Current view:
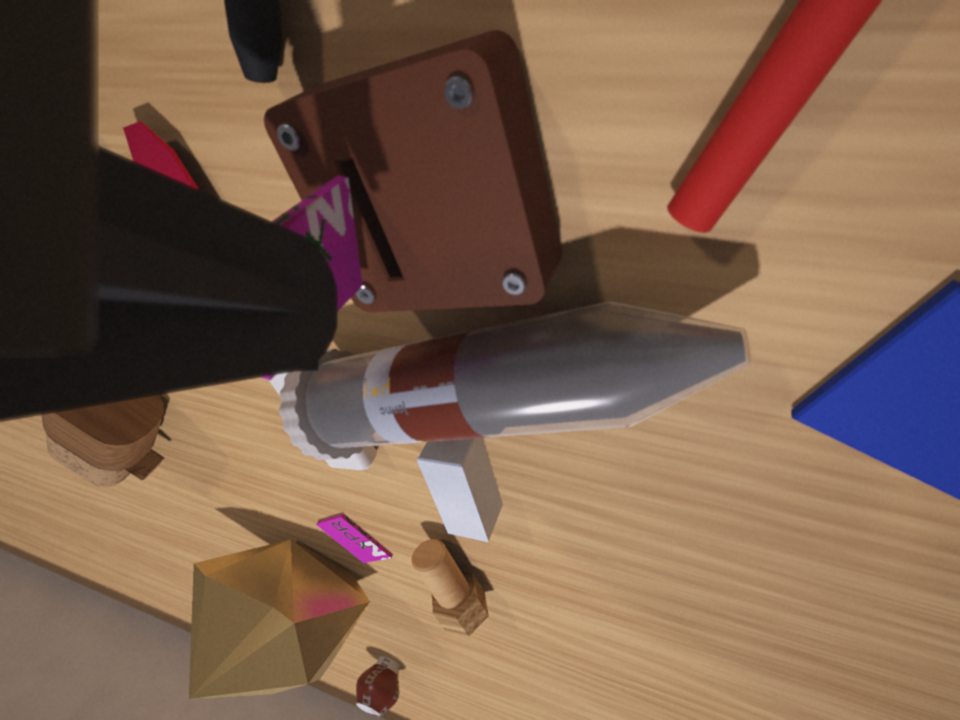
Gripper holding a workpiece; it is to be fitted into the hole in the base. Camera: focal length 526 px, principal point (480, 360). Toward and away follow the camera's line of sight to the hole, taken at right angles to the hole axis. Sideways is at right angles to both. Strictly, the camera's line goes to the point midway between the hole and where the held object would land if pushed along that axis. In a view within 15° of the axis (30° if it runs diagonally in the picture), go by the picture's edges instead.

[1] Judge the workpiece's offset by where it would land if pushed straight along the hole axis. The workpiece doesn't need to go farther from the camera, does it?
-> No, it doesn't.
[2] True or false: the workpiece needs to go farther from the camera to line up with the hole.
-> False
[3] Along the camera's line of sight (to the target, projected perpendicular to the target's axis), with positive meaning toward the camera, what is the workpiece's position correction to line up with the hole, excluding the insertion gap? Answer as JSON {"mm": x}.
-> {"mm": 3}
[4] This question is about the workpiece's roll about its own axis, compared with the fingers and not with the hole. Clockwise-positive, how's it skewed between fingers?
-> +19.4°
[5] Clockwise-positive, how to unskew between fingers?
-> -19.4°
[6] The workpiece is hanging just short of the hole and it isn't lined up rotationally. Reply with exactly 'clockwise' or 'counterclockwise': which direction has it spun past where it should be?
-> clockwise
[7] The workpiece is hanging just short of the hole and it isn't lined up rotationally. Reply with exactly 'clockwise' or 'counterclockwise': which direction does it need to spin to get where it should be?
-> counterclockwise
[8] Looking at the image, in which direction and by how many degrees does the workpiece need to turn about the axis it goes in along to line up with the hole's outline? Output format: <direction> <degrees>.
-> counterclockwise 19.4
